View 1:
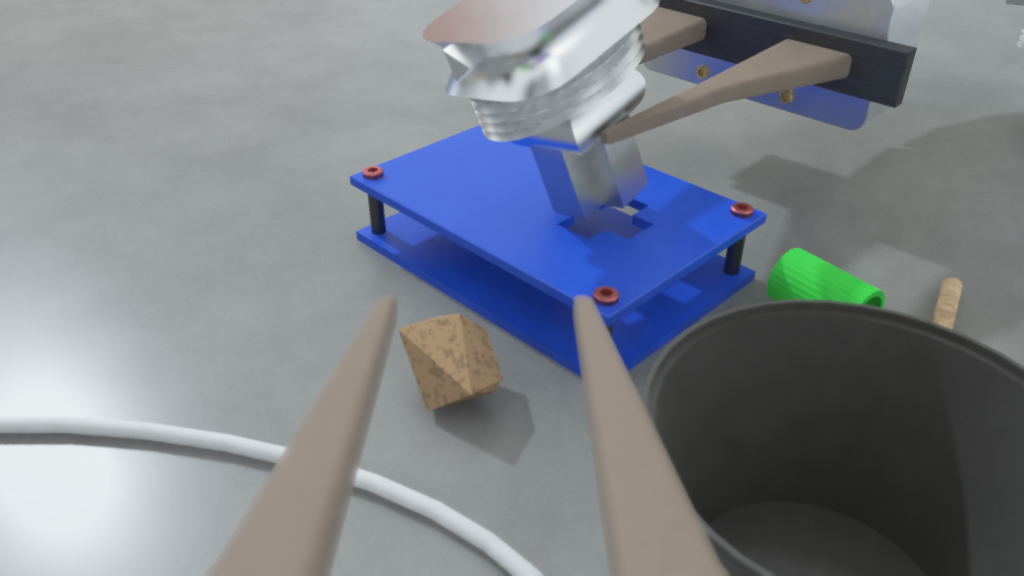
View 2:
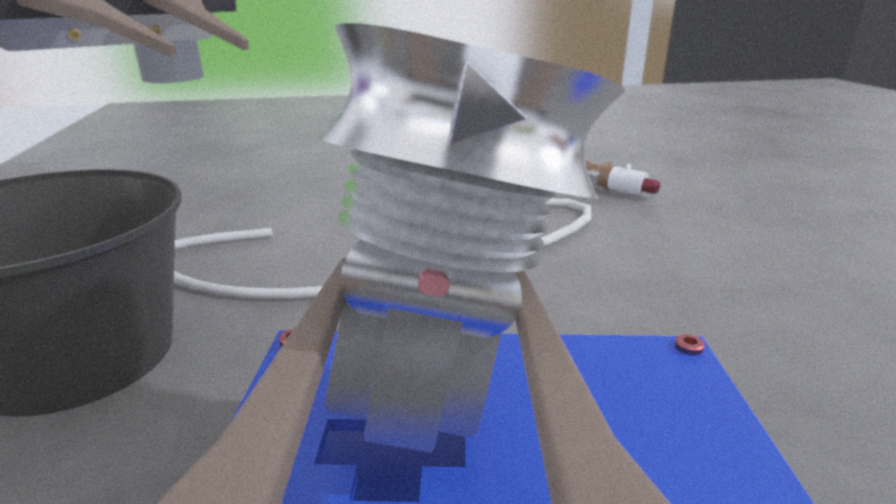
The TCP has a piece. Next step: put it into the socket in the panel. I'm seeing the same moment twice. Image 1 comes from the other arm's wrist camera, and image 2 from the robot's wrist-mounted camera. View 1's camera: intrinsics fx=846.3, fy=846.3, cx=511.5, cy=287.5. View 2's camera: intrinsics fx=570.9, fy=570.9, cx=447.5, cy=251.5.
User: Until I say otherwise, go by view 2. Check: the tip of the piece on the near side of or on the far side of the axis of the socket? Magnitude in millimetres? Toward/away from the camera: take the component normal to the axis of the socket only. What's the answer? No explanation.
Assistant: 0 mm
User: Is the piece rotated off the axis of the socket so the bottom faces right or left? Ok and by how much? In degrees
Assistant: Left, 14 deg
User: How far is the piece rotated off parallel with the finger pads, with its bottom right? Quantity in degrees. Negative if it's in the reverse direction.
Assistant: -12
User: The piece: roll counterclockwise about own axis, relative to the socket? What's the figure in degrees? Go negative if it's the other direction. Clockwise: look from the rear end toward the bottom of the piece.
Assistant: 1
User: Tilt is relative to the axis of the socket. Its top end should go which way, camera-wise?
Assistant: Toward the camera.
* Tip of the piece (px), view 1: (599, 190)
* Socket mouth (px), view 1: (603, 214)
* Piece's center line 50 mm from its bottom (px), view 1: (549, 34)
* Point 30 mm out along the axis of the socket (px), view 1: (610, 121)
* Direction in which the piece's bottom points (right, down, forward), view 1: [0.32, 0.76, 0.57]
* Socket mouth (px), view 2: (393, 441)
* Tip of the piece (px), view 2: (402, 410)
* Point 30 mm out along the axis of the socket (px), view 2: (385, 310)
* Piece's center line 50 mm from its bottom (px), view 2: (456, 150)
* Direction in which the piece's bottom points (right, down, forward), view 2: [-0.21, 0.96, 0.18]
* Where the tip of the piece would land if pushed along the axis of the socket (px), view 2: (403, 440)
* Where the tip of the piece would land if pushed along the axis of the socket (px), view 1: (597, 212)
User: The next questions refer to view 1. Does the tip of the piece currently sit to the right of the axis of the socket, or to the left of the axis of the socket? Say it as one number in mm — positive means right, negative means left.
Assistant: -2
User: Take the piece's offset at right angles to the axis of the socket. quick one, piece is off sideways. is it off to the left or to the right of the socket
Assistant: to the left
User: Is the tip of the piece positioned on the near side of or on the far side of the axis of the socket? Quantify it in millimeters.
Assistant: Far side, 1 mm
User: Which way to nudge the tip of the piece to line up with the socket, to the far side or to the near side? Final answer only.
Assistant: Near side
